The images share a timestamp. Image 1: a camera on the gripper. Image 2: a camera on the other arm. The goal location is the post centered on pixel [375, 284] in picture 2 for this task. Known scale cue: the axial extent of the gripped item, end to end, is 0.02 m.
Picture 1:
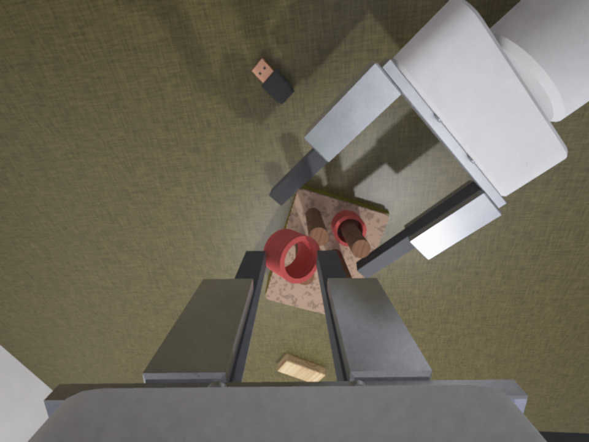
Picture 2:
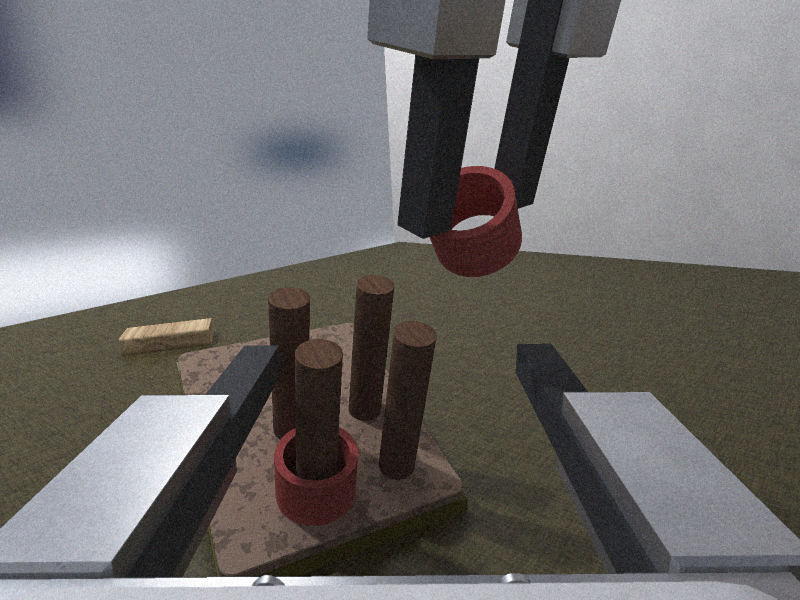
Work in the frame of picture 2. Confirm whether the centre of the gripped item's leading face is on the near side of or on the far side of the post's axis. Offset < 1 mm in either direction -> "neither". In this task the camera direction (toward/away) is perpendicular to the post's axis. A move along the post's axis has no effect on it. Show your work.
Picture 2: leading end at (478, 241), post at (375, 284)
Picture 1: leading end at (283, 250), post at (305, 276)
Let g be the gap along the axis, d the offset away from picture 2's camera, and s the offset to the right in picture 2
s ≈ 34.3 mm
In picture 2 it looks 17.3 mm out along the axis: 0.86 g + 0.5 d - 0.05 s = 17.3
In picture 1 it looks -12.8 mm across the axis (right is positive): -0.8 d - 0.6 s = -12.8
Solving: g = 27.8 mm, d = -9.7 mm
So: near side

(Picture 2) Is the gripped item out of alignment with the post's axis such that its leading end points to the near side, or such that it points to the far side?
far side

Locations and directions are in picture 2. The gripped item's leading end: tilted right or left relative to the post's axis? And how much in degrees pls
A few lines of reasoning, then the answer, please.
Leading end at (478, 241)
20 mm back along its center line: (466, 201)
If it were straight, that would be at (489, 184)
The difference has a component of 21.9 px left
At about 3.22 px/mm, that's 21.9 / 3.22 = 6.8 mm
Its tail end leans asin(6.8 / 20) = 20° that way, so its leading end points right
So: right, 20°
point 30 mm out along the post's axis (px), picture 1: (306, 296)
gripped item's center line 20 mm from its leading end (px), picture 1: (300, 259)
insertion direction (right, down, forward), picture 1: [-0.01, -0.28, 0.96]
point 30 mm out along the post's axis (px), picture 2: (382, 210)
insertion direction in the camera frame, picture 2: [-0.11, 0.85, 0.52]
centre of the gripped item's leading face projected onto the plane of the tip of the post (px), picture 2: (464, 310)
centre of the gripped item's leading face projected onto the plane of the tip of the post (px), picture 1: (284, 237)
